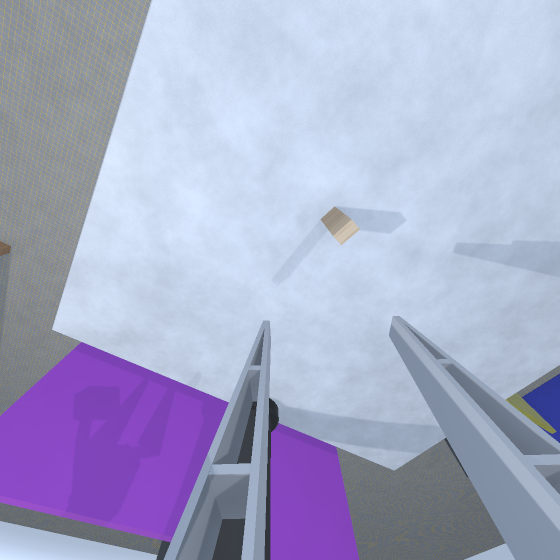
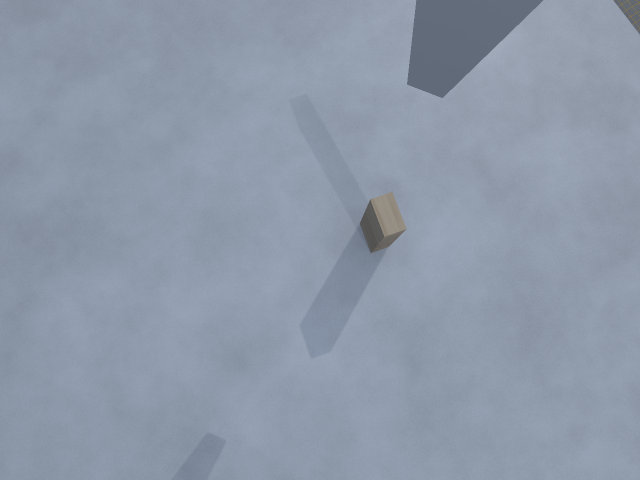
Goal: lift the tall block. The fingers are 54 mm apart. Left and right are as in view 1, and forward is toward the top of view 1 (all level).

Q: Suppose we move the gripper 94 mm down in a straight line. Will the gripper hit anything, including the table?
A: No
